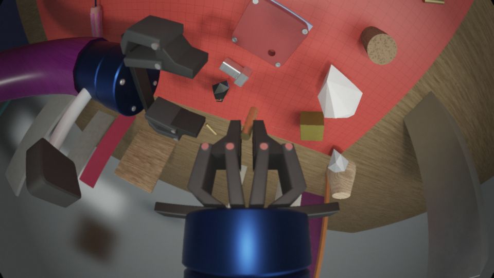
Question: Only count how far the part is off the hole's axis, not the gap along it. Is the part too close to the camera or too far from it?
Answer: Too far
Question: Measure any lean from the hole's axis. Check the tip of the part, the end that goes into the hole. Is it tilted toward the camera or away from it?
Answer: Away from it
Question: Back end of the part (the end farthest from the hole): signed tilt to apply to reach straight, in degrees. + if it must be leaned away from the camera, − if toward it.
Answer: 10°
